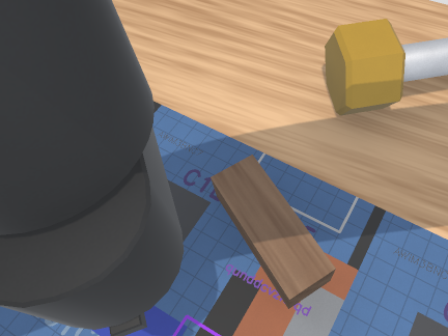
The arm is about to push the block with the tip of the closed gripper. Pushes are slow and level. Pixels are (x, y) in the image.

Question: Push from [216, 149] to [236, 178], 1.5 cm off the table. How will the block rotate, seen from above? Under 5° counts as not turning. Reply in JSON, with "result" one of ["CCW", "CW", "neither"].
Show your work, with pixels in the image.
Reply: In the image, it goes mostly down.
The center of mass is at [269, 228].
The push's line passes through the center of mass.
Pushing down, through the center of mass, slides it with almost no turn.
Answer: {"result": "neither"}
